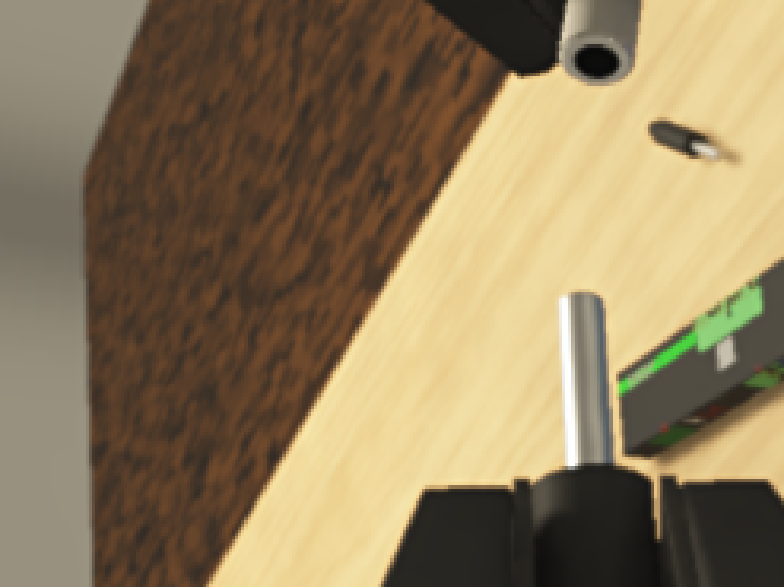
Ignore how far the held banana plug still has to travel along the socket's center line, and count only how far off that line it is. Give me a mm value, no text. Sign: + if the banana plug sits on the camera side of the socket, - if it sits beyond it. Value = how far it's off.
-5.5

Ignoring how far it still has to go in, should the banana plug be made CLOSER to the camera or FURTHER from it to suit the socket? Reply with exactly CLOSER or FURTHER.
CLOSER

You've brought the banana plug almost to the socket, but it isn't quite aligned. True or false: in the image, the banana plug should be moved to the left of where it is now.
True

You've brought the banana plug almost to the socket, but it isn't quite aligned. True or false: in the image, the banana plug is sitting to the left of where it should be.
False

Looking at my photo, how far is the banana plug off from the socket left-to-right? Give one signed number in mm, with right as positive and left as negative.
+1.7 mm

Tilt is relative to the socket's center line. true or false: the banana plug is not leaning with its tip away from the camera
true

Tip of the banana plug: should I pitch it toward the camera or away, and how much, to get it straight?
Away, 7°

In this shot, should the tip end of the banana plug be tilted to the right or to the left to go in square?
It should be tilted to the right.

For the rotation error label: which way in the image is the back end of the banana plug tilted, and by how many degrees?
Right, 9°

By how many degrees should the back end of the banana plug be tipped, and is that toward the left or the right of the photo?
9°, toward the left.
